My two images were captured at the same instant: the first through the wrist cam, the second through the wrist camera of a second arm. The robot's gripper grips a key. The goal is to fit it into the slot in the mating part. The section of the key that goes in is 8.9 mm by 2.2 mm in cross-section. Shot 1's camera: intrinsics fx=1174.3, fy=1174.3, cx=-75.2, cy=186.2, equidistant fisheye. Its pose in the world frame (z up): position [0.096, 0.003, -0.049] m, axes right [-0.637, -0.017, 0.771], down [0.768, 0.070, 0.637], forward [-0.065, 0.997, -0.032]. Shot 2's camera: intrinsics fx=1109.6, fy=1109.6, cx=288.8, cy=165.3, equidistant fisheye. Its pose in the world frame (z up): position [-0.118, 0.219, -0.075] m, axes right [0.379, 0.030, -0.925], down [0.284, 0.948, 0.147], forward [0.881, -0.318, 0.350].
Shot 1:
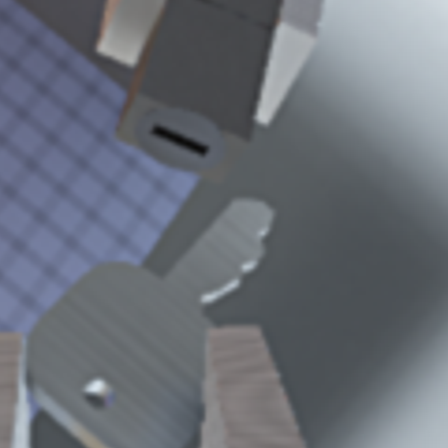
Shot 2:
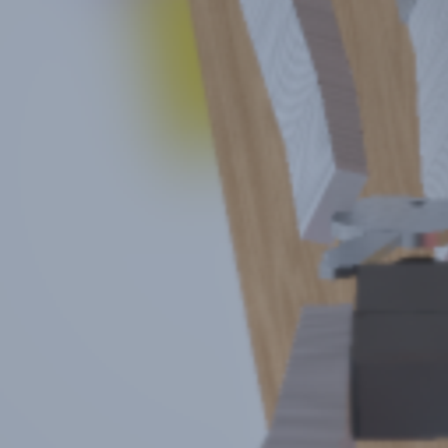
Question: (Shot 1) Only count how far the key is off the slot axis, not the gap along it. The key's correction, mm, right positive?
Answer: -15.5 mm

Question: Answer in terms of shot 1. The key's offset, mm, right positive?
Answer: 15.5 mm

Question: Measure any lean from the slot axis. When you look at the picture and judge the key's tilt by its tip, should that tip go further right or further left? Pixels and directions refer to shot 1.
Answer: The tip should go further left.

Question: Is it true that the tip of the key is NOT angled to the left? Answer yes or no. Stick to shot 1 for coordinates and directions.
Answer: yes

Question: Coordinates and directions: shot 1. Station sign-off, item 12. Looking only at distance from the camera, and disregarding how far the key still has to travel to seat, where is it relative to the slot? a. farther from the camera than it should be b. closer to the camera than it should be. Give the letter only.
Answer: a

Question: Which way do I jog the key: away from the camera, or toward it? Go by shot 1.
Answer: toward

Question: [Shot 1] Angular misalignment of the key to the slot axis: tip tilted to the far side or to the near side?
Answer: Far side

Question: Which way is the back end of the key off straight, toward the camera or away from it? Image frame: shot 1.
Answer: Toward the camera, by 6°.

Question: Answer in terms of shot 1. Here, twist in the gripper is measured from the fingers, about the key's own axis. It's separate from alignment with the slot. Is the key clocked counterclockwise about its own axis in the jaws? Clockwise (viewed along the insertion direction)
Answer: No
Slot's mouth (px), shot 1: x=180, y=140
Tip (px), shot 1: x=264, y=210
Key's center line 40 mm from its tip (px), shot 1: x=114, y=379
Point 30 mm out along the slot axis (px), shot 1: x=133, y=295
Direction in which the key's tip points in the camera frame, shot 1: [0.66, -0.55, 0.50]
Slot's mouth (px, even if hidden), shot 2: x=418, y=299
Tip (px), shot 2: x=326, y=273
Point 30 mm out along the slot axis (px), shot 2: x=414, y=250
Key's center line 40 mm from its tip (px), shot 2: x=410, y=216
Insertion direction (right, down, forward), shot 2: [-0.09, 0.19, -0.98]
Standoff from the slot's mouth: 8.1 mm
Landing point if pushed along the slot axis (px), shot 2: x=323, y=287
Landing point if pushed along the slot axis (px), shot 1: x=273, y=170

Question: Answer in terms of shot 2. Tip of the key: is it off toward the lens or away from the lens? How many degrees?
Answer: Away from the lens, 3°

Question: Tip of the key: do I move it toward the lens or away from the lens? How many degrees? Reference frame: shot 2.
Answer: Toward the lens, 3°
